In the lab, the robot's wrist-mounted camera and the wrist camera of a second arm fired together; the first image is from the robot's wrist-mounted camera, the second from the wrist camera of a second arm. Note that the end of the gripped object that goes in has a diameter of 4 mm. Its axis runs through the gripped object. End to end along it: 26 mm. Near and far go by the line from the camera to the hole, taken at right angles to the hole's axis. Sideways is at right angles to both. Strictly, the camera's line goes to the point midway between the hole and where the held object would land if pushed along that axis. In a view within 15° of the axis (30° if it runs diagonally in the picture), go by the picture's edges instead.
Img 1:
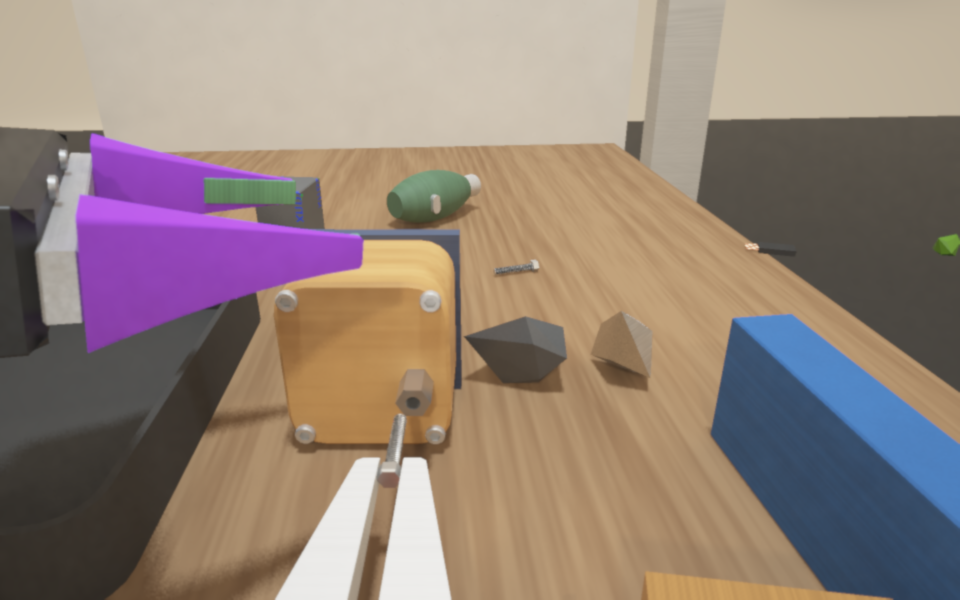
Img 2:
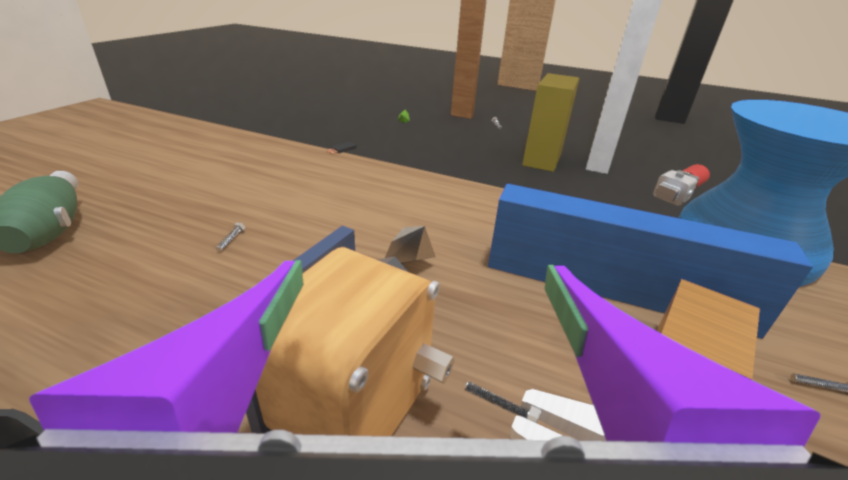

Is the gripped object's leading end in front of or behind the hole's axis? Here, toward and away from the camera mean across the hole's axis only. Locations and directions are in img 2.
In front

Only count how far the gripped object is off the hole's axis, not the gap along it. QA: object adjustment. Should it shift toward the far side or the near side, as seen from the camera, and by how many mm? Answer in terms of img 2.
Far side, 2.0 mm

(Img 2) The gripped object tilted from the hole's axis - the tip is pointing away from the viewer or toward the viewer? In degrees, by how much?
Toward, 1°

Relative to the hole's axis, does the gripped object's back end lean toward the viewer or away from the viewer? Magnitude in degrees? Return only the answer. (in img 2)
Away, 1°

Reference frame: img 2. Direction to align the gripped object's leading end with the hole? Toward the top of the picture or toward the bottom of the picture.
Up
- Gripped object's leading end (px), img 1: (400, 419)
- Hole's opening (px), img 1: (412, 403)
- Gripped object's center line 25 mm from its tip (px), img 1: (389, 476)
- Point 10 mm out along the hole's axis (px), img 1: (409, 422)
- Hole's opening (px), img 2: (448, 370)
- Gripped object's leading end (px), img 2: (466, 385)
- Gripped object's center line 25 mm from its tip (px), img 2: (534, 418)
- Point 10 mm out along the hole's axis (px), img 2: (473, 382)
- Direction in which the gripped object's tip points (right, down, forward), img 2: [-0.87, -0.31, 0.37]
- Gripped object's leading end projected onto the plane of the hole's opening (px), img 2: (445, 375)
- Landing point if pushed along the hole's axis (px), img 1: (403, 402)

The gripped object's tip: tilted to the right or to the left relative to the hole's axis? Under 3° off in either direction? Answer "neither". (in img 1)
neither
